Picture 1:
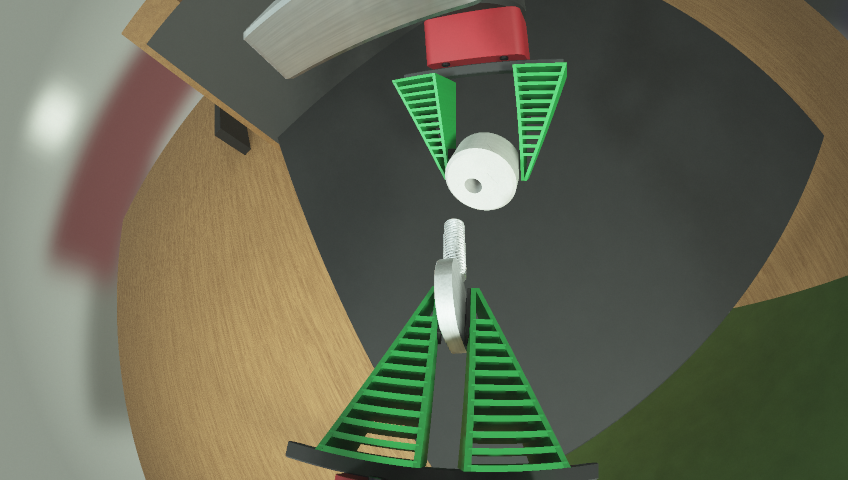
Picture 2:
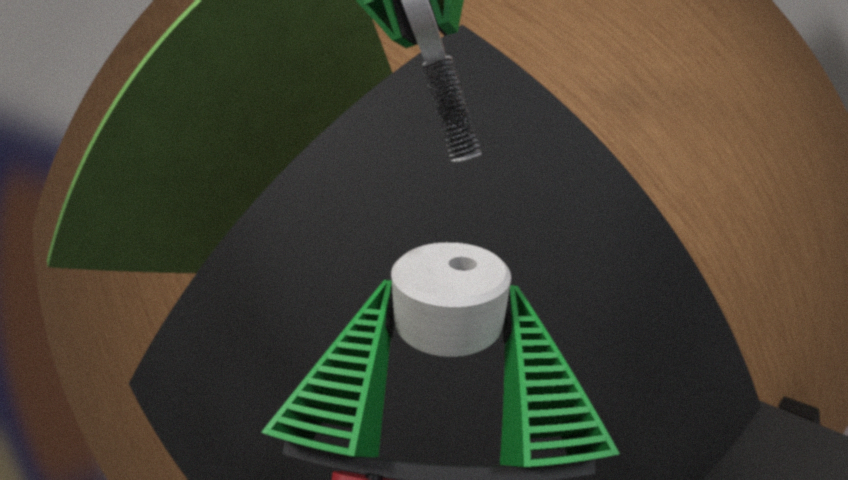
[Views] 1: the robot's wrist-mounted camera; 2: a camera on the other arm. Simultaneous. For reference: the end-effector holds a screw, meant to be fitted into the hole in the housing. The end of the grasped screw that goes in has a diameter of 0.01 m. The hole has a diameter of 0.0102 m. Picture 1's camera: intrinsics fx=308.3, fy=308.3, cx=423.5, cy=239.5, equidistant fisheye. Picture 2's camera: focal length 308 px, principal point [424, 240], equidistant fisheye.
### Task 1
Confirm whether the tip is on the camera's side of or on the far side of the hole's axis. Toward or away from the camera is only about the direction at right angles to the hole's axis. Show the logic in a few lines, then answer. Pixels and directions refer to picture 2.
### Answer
Picture 2: tip at [466, 158], hole at [462, 263]
Picture 1: tip at [454, 225], hole at [473, 185]
Let g be the gap along the axis, d the offset away from picture 2's camera, and s the offset to the right in picture 2
s ≈ -0.3 mm
In picture 2 it looks 31.5 mm out along the axis: 0.88 g + 0.48 d = 31.5
In picture 1 it looks -0.5 mm across the axis (right is positive): 0.45 d - 0.9 s = -0.5
Solving: g = 36.7 mm, d = -1.7 mm
Final answer: camera's side
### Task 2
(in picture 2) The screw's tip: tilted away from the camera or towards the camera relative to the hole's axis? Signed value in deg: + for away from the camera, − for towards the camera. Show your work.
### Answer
If it were straight, the screw would be seen about 81° from end-on
It's seen about 85° from end-on
Its tail end leans 85 - 81 = 4° away from the camera, so its tip points towards the camera
Final answer: -4
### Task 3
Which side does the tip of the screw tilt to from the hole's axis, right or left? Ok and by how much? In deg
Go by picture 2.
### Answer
18 degrees right
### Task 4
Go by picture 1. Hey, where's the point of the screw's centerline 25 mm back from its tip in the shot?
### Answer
[454, 266]
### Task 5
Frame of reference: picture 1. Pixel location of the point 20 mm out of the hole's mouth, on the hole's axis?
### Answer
[463, 207]
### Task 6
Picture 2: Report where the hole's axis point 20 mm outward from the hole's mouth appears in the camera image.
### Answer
[465, 209]
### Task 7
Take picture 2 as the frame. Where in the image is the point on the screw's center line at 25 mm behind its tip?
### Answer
[442, 80]
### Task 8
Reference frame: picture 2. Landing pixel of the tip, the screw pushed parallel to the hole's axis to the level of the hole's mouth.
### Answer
[461, 265]
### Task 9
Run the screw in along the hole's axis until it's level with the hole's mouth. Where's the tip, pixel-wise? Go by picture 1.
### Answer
[473, 183]
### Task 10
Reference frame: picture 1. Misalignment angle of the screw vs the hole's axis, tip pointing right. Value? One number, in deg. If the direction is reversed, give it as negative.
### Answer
-17
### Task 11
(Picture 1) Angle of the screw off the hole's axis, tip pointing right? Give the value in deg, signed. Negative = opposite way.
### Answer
-17
